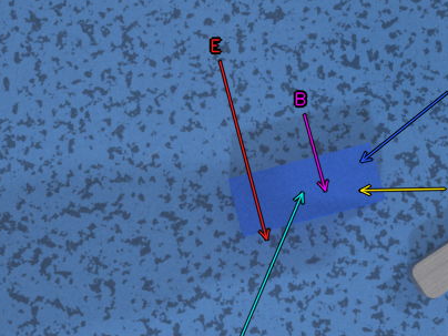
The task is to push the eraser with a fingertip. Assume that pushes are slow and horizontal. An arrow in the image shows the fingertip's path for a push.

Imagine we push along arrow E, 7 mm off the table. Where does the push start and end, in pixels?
From (219, 60) to (266, 239)

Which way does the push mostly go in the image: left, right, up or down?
down

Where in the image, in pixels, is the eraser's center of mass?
(305, 190)

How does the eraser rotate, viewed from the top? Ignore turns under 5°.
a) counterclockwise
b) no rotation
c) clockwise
a
